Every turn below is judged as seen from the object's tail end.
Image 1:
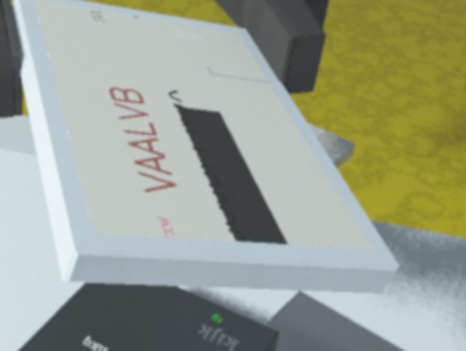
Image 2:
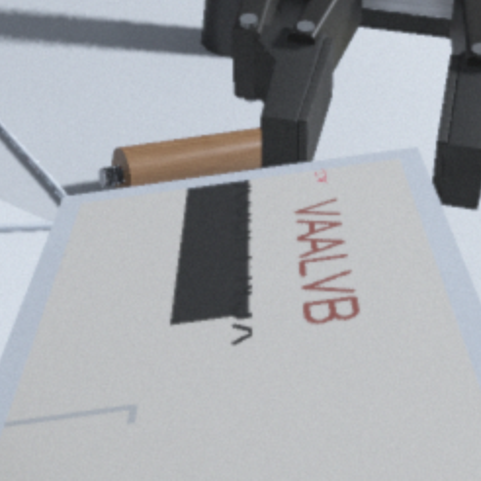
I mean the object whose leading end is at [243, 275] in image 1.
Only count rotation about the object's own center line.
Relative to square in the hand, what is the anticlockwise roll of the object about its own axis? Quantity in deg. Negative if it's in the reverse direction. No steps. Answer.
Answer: +14

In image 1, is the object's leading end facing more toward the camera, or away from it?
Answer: Toward

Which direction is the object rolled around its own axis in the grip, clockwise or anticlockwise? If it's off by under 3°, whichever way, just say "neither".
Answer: Anticlockwise
